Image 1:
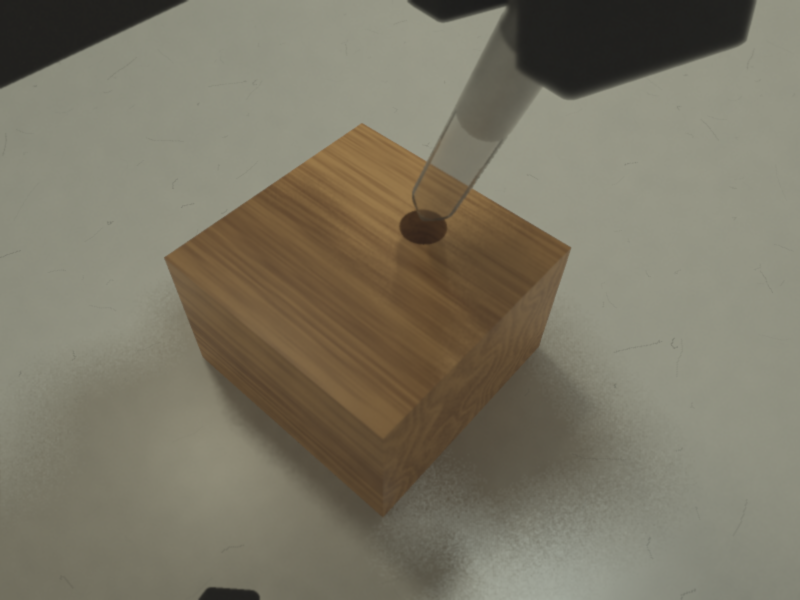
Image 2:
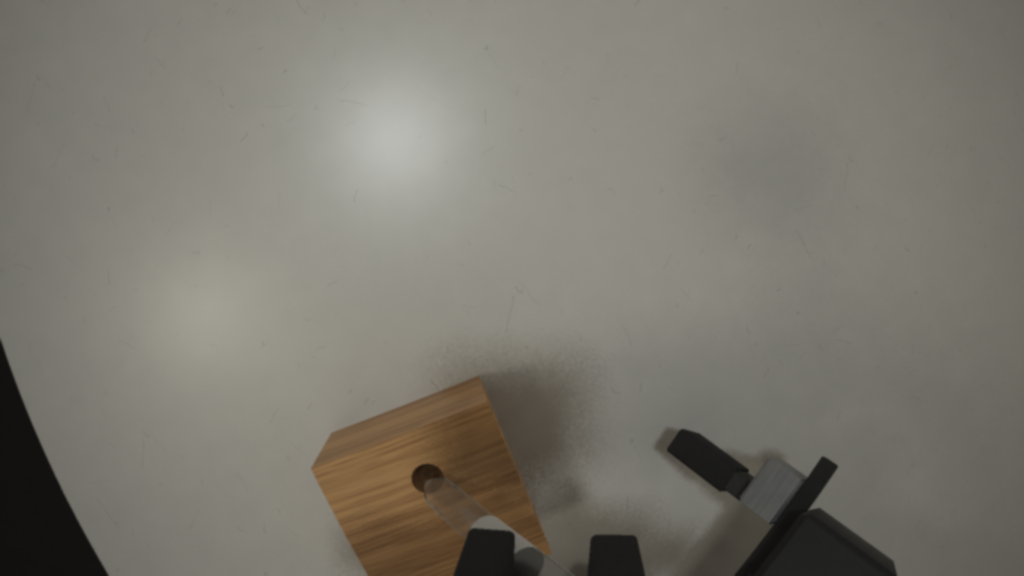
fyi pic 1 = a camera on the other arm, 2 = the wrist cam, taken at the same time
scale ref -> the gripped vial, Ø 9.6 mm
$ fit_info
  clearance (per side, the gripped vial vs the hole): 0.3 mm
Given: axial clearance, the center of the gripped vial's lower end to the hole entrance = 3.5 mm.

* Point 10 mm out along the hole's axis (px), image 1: [425, 192]
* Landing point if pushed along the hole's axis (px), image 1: [423, 227]
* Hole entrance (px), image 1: [423, 226]
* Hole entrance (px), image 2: [427, 478]
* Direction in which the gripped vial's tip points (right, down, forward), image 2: [-0.49, -0.04, 0.87]
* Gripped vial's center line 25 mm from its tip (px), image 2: [462, 513]
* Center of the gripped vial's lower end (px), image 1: [424, 215]
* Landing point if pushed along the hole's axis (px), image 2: [428, 478]
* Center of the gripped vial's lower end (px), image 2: [428, 483]

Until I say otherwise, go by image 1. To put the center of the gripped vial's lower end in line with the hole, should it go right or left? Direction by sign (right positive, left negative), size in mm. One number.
-0.2
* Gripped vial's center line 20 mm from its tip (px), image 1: [451, 170]
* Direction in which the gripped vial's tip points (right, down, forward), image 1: [-0.21, 0.29, 0.93]

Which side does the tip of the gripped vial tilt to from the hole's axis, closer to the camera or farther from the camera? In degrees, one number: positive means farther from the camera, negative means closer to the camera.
+19

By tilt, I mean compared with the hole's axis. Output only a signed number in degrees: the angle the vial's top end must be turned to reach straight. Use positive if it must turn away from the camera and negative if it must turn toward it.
19

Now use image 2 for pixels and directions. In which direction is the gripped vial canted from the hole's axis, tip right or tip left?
Left

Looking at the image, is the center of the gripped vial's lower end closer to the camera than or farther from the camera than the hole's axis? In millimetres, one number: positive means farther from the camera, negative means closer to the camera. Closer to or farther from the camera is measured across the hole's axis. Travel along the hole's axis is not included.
0.0
